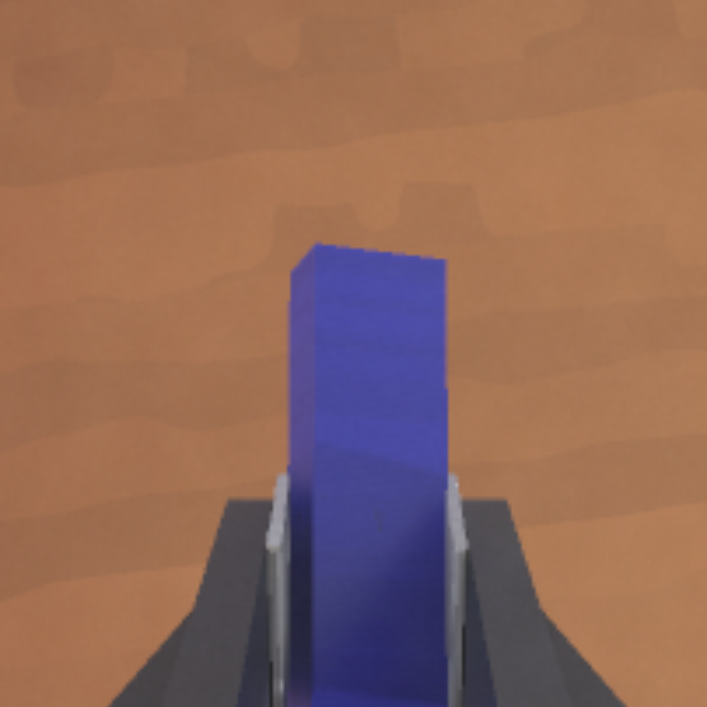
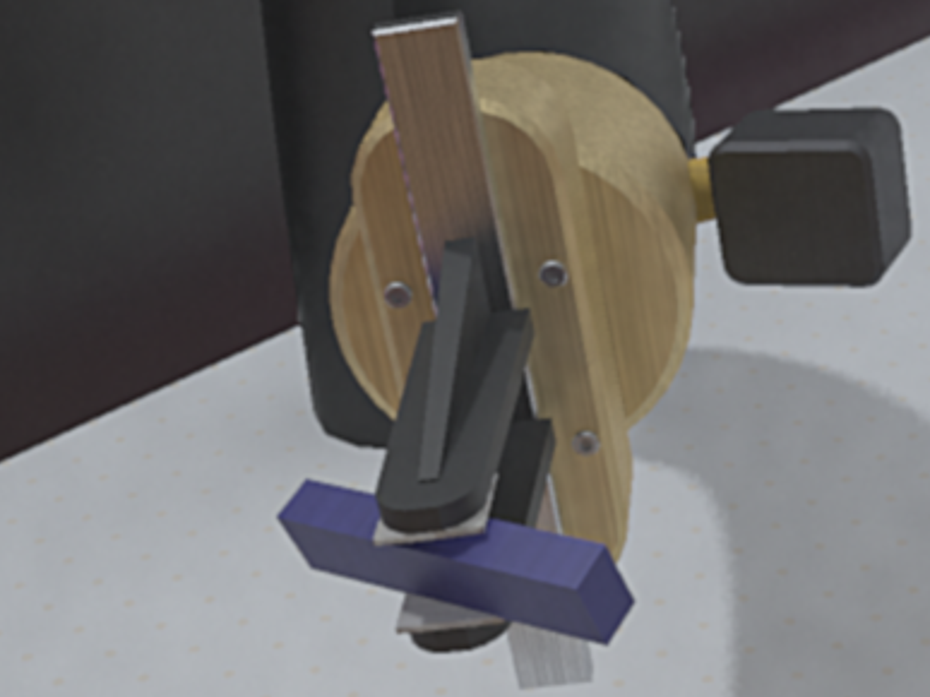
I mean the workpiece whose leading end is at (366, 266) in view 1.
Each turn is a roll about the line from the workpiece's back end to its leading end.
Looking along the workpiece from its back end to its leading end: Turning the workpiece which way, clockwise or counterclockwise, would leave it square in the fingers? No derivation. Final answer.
counterclockwise

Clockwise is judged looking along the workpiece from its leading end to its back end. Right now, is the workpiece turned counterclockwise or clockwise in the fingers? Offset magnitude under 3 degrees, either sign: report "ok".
counterclockwise
